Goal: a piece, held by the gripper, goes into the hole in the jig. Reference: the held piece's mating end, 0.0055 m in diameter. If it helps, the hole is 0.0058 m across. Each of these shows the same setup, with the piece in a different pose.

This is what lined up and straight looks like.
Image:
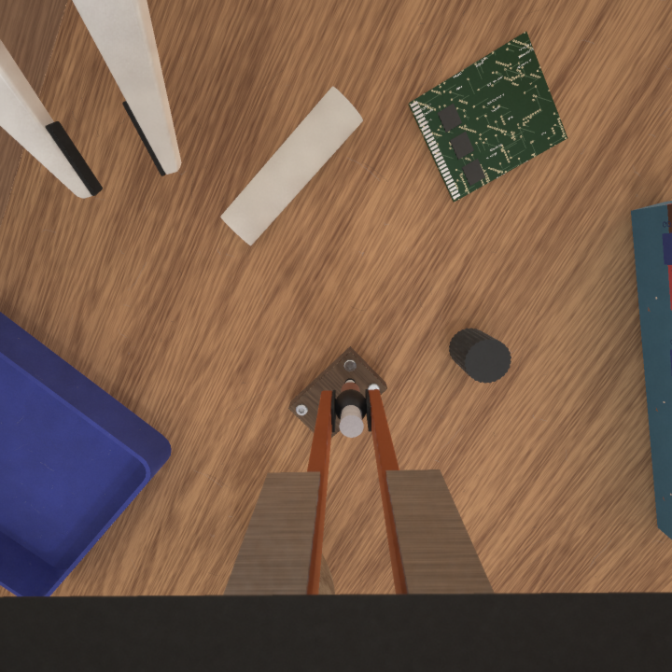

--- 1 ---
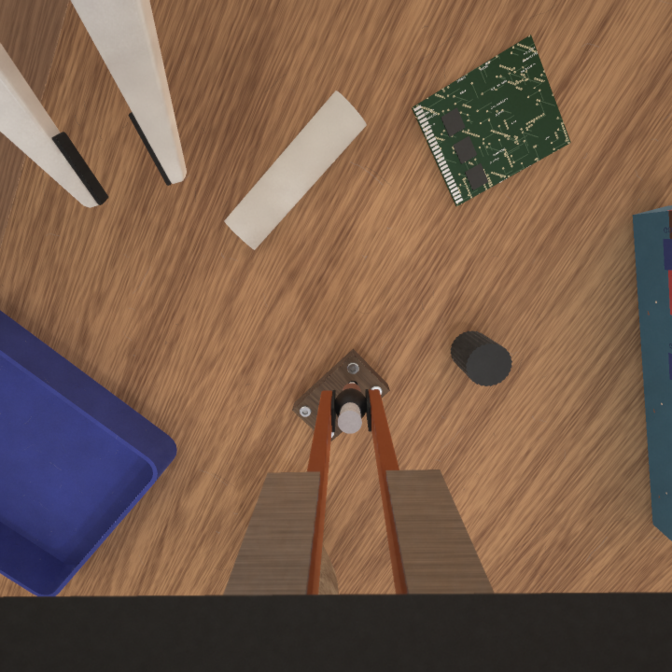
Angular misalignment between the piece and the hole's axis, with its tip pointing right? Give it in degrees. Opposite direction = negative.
+2

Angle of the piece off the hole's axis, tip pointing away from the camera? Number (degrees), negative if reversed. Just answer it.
+5

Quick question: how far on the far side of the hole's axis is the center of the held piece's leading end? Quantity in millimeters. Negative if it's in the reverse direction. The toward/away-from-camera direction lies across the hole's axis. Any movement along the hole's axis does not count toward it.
-1

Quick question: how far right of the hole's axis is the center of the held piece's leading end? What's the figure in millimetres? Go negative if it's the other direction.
-1

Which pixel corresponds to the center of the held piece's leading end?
x=351, y=386

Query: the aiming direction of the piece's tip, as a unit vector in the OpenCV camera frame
[0.06, -0.15, 0.99]

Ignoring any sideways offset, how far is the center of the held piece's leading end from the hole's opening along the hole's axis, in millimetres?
4 mm

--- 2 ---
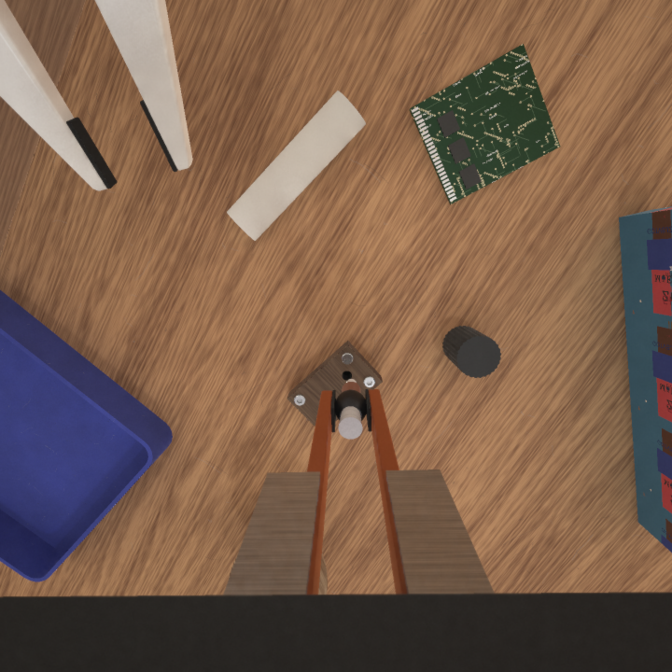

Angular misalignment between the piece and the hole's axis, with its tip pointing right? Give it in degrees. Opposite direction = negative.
+1

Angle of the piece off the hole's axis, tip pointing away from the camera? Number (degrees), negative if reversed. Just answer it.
-2

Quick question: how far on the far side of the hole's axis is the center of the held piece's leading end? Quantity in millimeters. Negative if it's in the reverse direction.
+1

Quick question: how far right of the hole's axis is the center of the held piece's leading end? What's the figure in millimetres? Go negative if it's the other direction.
+2

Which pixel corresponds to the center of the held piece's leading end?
x=351, y=383

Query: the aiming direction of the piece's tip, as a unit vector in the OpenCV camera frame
[0.05, -0.24, 0.97]

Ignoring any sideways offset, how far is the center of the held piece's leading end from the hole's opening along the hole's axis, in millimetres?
10 mm

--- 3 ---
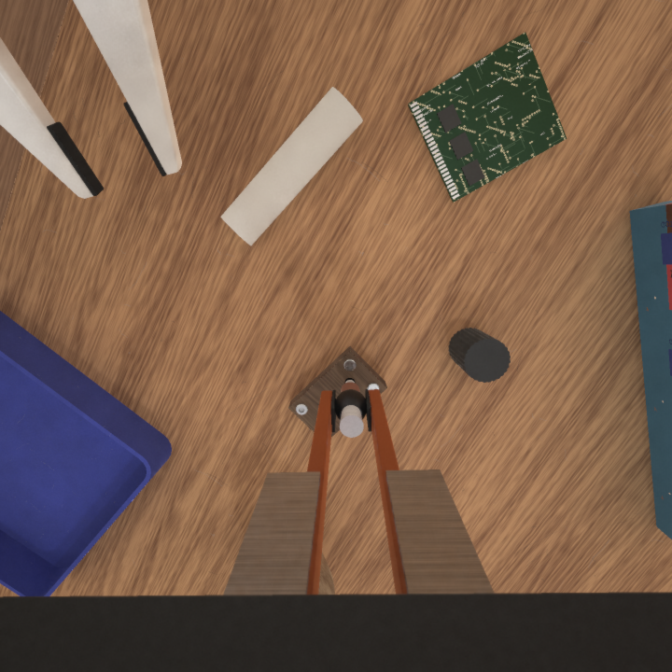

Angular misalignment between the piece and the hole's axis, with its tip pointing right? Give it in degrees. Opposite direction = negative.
0

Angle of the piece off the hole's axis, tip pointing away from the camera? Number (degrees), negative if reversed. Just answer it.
0

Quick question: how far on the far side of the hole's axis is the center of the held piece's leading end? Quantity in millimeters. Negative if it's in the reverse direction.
0

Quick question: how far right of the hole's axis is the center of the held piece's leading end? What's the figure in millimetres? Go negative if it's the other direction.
0

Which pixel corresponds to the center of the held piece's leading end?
x=350, y=384

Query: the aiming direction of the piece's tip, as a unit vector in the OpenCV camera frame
[0.03, -0.22, 0.98]

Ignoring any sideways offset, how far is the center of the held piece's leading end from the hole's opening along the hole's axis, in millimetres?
2 mm

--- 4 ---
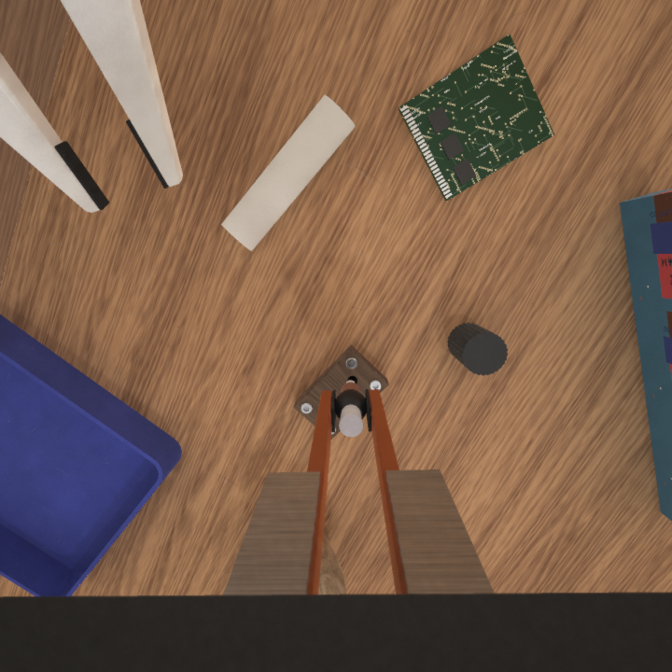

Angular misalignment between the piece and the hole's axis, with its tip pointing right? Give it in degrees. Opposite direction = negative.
0

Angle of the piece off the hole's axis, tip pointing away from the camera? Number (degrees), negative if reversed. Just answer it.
0

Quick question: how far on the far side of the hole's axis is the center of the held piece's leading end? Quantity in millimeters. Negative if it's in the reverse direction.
0

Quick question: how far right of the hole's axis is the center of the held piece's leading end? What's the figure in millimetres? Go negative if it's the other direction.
-1

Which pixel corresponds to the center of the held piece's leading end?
x=350, y=384

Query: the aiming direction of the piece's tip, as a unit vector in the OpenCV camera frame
[0.04, -0.21, 0.98]

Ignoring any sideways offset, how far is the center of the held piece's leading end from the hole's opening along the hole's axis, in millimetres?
8 mm

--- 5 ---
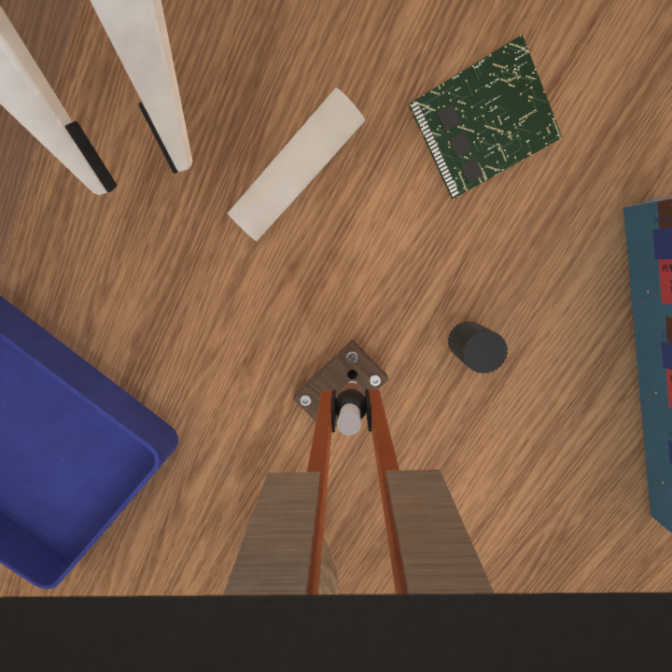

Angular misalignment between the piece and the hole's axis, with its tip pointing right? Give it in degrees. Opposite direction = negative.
+3

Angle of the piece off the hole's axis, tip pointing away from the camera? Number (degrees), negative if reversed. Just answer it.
+2

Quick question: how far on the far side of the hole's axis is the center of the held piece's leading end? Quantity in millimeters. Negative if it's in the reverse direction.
+3

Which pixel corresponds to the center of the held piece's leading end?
x=352, y=385

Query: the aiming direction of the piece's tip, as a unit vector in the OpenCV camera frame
[0.08, -0.18, 0.98]

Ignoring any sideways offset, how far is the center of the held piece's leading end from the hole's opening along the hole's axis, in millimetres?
9 mm

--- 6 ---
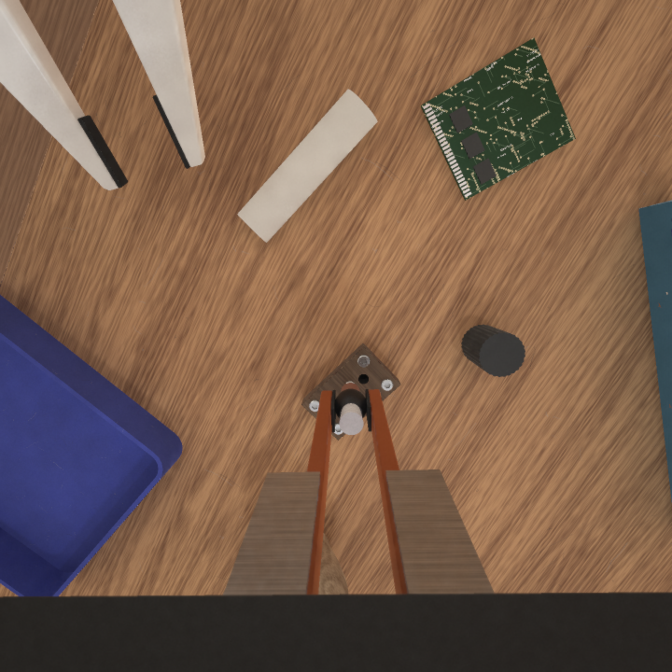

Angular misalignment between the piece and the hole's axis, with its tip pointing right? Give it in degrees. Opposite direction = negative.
0

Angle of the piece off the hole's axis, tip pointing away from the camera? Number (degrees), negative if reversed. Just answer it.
0

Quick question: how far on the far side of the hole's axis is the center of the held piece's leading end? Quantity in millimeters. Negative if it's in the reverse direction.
+2

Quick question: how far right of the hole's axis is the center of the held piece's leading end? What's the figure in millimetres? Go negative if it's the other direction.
-8

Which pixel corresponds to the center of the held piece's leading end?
x=350, y=385

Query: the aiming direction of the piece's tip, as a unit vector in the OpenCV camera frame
[0.03, -0.17, 0.98]

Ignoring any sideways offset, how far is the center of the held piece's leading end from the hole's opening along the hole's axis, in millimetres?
3 mm

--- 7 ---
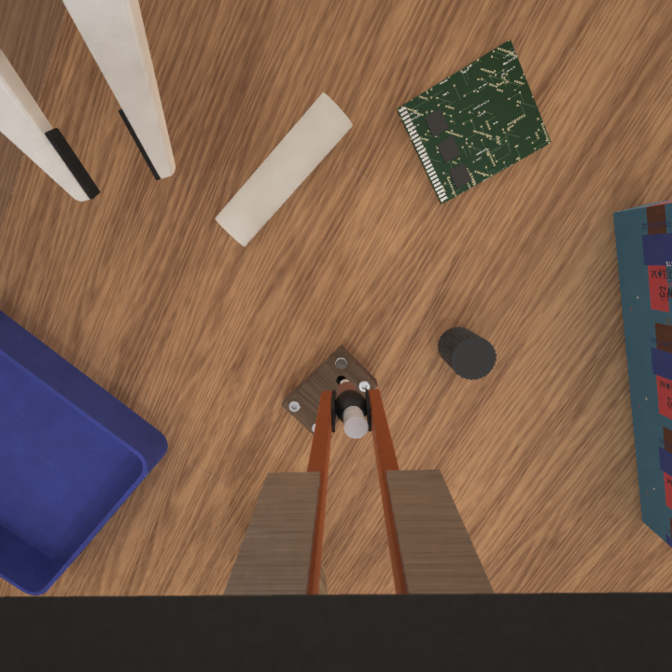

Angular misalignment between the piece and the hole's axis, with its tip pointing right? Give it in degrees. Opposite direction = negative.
-5

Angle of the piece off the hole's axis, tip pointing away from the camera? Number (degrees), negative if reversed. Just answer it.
-1

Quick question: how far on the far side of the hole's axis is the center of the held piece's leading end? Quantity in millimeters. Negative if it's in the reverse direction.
-1

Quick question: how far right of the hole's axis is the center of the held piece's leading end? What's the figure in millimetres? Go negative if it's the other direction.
+2

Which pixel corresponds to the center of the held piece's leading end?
x=345, y=383

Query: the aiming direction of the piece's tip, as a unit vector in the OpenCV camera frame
[-0.07, -0.23, 0.97]

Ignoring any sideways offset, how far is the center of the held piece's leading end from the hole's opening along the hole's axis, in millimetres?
7 mm
